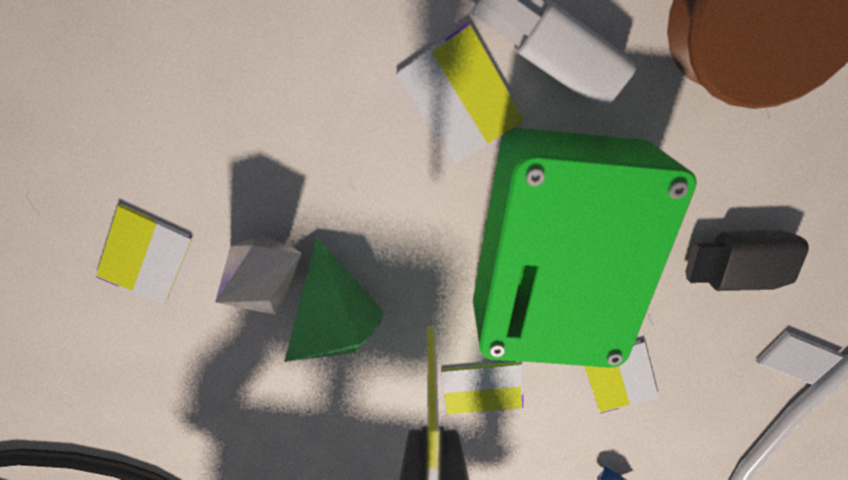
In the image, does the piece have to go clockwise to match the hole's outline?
Yes.

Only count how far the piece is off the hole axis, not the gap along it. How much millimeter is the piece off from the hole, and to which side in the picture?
27.7 mm to the left

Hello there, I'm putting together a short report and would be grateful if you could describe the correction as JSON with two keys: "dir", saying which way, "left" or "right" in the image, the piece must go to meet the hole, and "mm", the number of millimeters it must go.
{"dir": "right", "mm": 27.7}
